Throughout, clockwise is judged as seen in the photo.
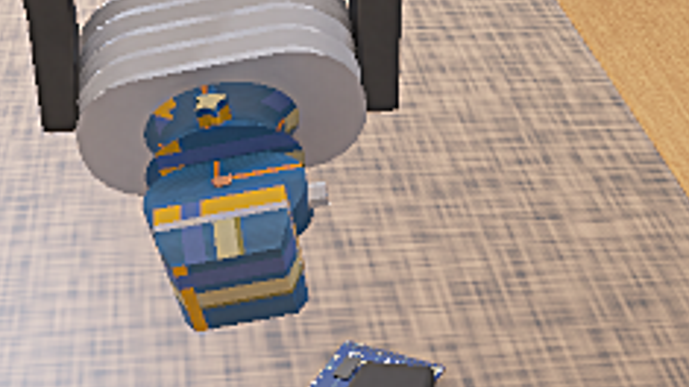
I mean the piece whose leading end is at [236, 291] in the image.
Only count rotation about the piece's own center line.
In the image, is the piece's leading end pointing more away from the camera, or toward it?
Toward
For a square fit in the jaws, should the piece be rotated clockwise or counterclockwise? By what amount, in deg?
Clockwise, 10°
